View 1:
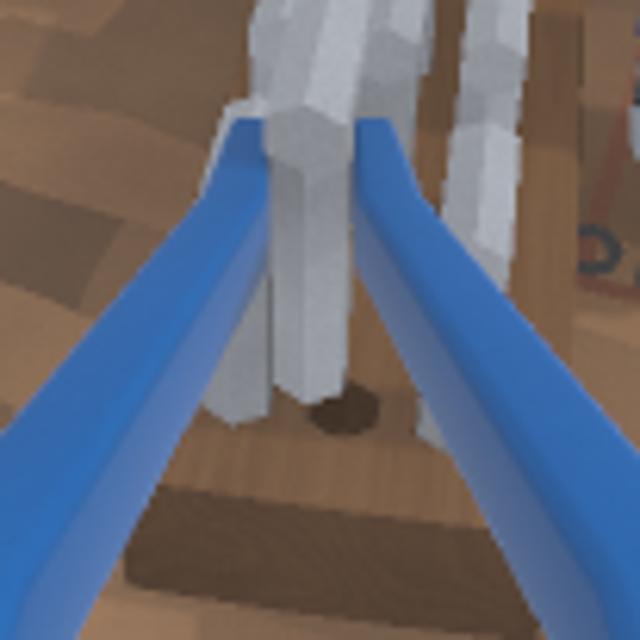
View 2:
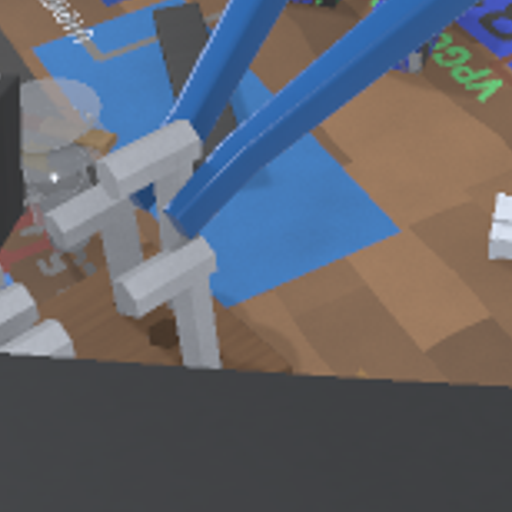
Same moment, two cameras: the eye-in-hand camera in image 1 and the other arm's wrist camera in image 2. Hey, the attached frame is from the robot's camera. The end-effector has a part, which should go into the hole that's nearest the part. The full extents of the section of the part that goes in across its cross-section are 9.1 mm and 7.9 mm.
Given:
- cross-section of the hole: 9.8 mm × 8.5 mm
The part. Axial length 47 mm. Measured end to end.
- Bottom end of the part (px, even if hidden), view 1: (311, 376)
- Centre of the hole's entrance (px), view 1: (344, 409)
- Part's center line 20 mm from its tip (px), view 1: (311, 262)
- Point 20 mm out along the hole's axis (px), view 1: (350, 300)
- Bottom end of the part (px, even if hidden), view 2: (186, 300)
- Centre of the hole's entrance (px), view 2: (167, 333)
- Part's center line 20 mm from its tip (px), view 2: (179, 232)
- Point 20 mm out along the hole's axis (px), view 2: (155, 270)
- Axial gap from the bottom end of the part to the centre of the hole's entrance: 10.5 mm
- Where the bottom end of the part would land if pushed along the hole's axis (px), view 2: (191, 333)
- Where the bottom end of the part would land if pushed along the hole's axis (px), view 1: (310, 430)
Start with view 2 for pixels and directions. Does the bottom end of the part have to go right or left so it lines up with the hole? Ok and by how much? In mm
5.3 mm left
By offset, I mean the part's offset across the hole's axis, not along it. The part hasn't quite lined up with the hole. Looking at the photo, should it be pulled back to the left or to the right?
It should be pulled back to the left.
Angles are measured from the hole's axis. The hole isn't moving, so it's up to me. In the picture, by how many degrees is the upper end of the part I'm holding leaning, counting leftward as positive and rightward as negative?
-2°
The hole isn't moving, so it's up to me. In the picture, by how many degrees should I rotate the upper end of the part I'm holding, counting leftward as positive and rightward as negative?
2°
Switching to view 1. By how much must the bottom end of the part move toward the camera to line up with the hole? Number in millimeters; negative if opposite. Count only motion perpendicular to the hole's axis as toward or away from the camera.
-3.7
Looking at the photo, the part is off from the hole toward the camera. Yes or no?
Yes
